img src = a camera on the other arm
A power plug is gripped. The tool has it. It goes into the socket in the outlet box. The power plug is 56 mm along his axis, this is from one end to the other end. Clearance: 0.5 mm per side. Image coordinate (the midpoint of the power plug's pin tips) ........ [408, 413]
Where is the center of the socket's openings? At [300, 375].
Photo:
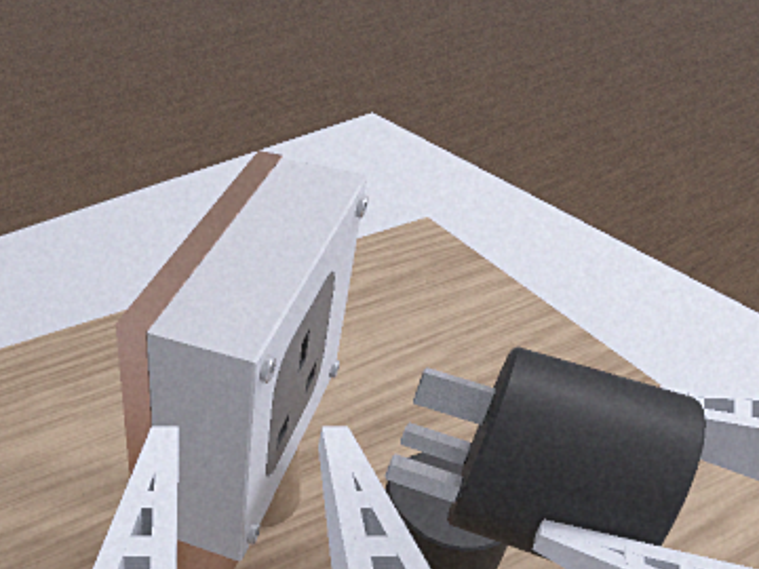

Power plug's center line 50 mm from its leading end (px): [629, 484]
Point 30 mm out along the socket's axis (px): [422, 408]
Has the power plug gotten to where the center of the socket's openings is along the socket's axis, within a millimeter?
No
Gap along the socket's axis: 27.2 mm
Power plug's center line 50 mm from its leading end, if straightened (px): [632, 476]
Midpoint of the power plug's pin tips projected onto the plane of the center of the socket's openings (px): [299, 383]
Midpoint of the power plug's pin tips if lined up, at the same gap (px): [410, 405]
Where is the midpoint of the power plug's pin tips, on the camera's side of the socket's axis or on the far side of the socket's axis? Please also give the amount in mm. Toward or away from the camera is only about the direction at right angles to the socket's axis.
Can't tell exactly from this view: somewhere between 6.0 mm to the camera's side and 6.0 mm to the far side. A closer look or another angle would help.
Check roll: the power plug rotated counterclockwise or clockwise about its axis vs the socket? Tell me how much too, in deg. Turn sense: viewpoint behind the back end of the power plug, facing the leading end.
Clockwise, 21°
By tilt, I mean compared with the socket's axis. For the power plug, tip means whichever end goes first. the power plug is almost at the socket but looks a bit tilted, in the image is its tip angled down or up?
its tip is angled up.
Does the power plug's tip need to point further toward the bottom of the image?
Yes
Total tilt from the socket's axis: 2°
